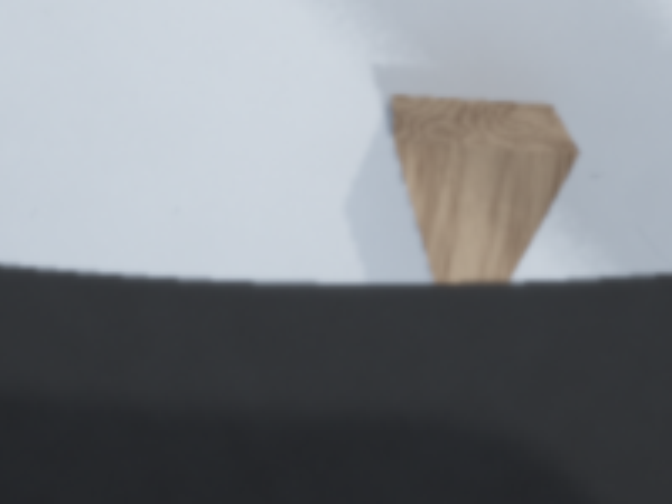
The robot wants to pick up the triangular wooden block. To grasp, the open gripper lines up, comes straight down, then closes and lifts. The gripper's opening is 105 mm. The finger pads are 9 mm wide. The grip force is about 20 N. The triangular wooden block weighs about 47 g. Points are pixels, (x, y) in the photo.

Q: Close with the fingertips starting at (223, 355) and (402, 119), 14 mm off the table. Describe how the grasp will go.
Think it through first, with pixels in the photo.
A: Way in: a finger hits the triangular wooden block at (421, 158).
Answer: A finger hits the triangular wooden block on the way in.
